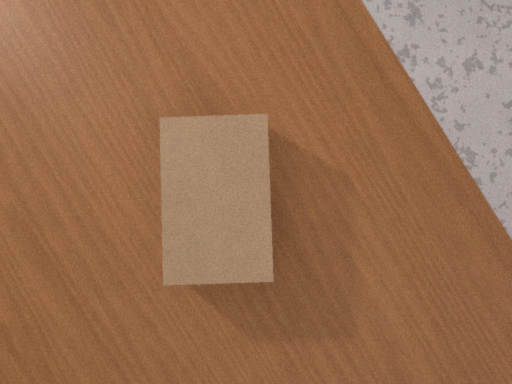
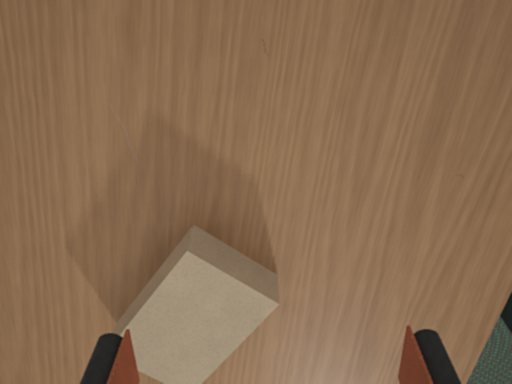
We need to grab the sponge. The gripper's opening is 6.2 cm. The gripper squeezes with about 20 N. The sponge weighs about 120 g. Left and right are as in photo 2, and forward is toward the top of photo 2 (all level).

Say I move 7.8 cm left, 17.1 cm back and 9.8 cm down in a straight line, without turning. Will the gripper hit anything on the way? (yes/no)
no
